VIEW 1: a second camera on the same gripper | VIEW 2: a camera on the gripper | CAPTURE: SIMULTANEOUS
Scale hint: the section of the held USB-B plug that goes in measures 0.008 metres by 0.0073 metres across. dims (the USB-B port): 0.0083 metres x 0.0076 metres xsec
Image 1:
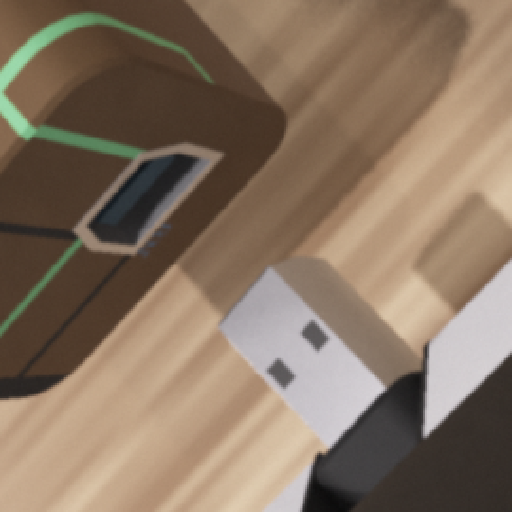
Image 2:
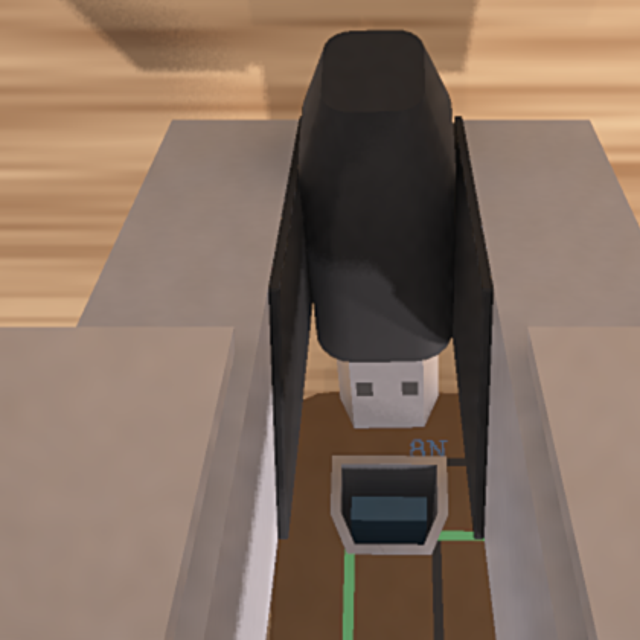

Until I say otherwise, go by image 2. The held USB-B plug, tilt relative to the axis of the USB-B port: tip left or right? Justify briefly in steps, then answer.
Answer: Tip at (389, 391)
30 mm back along its center line: (376, 130)
If it were straight, that would be at (396, 129)
The difference has a component of 20.0 px left
At about 15.33 px/mm, that's 20.0 / 15.33 = 1.3 mm
Its rear end leans asin(1.3 / 30) = 2° that way, so its tip points right
=> Right
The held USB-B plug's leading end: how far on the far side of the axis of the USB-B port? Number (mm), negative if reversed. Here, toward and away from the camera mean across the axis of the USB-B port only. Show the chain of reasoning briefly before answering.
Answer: Image 2: tip at (389, 391), USB-B port at (389, 503)
Image 1: tip at (265, 295), USB-B port at (144, 198)
Let g be the gap along the axis, d the offset away from image 2's camera, and s the offset to the right in image 2
s ≈ -0.3 mm
In image 2 it looks 9.0 mm out along the axis: 0.49 g + 0.87 d = 9.0
In image 1 it looks 10.2 mm out along the axis: 0.91 g + 0.39 d + 0.13 s = 10.2
Solving: g = 9.0 mm, d = 5.3 mm
=> 5.3
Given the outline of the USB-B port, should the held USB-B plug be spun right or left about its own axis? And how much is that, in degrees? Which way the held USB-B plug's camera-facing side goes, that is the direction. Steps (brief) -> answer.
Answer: Across its tip, its midline runs from (340, 391) to (437, 390)
Matched to the USB-B port, that would run from (340, 391) to (437, 390)
So it's rolled about 0°
=> 0°
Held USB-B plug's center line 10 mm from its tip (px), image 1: (362, 398)
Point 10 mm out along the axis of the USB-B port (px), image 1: (239, 308)
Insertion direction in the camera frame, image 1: [-0.65, -0.74, 0.14]
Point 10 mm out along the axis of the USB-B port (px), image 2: (391, 440)
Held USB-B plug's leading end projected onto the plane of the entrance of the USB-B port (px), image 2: (387, 448)
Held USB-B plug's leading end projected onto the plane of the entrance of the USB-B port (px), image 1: (185, 203)
